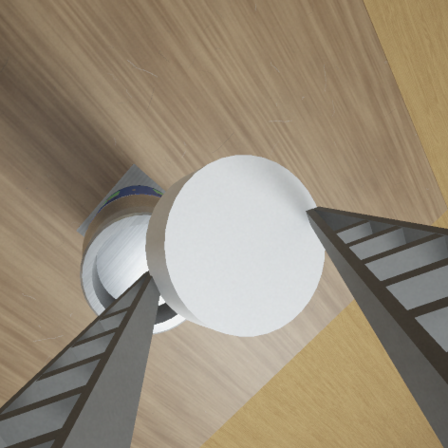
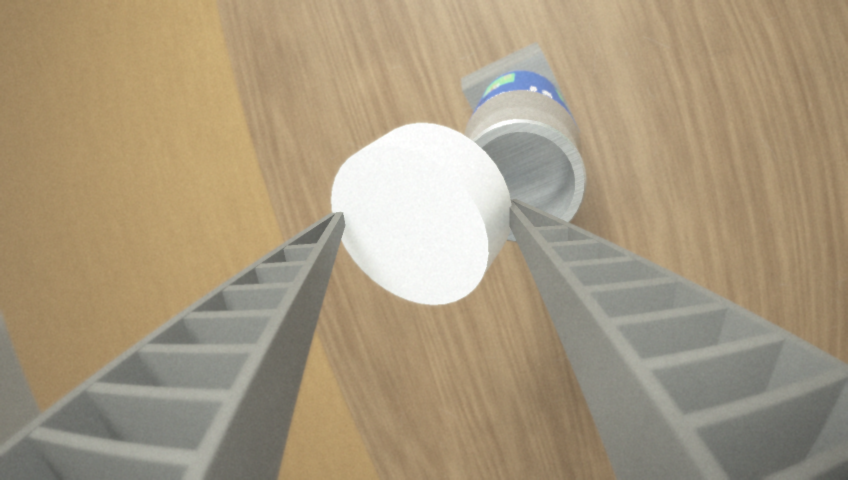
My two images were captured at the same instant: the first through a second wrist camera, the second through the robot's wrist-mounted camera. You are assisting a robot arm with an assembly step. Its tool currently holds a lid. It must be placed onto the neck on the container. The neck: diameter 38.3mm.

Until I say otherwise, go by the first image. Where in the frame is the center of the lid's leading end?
[223, 248]
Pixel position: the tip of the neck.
[146, 276]
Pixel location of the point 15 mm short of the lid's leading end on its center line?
[248, 246]
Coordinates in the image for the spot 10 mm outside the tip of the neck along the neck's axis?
[147, 284]
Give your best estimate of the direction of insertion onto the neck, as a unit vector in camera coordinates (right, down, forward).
[-0.21, -0.23, 0.95]
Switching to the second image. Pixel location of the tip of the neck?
[521, 184]
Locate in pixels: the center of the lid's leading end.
[434, 201]
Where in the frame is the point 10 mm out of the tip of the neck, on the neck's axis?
[521, 197]
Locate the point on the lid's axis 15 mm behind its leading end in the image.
[407, 227]
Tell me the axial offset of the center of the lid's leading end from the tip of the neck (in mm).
11.2 mm
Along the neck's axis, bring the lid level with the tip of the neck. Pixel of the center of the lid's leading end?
[441, 186]
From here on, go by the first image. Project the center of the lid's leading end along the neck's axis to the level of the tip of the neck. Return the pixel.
[215, 241]
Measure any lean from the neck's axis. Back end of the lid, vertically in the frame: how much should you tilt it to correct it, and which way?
11°, down
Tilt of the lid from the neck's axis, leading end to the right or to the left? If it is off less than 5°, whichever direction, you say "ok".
left
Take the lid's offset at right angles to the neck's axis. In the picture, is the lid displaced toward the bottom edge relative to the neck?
No
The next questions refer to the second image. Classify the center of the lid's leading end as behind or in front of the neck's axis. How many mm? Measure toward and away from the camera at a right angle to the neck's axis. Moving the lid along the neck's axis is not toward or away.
behind, 7.0 mm
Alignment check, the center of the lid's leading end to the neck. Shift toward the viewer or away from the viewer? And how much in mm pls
toward, 7.0 mm
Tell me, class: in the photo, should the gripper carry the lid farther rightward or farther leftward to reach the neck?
It should carry it farther rightward.
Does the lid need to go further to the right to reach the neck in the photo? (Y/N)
Y
